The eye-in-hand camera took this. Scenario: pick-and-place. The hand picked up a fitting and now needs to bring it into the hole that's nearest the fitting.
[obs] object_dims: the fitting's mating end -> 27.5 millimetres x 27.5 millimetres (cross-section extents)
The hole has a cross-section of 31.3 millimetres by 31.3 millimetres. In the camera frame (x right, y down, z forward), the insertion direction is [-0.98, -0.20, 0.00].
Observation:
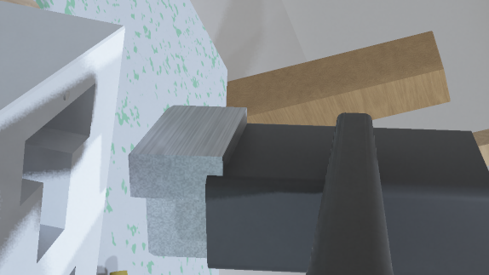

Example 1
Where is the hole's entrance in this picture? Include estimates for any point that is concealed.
(57, 179)
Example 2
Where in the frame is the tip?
(152, 186)
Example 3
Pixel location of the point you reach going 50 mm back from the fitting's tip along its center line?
(384, 195)
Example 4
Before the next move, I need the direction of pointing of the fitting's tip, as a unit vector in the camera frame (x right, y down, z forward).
[-1.00, -0.03, 0.05]
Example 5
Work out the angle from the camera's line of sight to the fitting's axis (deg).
73°
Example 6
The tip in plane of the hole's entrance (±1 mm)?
No
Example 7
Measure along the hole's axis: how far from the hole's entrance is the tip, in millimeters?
17 mm
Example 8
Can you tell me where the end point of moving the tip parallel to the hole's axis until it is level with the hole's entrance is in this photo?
(72, 170)
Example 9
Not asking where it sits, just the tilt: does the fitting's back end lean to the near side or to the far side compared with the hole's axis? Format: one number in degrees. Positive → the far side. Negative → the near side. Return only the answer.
-5
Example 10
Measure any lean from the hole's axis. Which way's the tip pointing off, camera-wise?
Away from the camera.
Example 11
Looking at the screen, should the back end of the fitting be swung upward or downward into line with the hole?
downward
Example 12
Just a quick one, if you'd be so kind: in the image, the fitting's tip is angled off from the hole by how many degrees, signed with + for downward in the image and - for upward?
+9°
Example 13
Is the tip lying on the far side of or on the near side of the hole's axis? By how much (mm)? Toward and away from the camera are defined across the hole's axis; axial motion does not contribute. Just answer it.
Far side, 8 mm
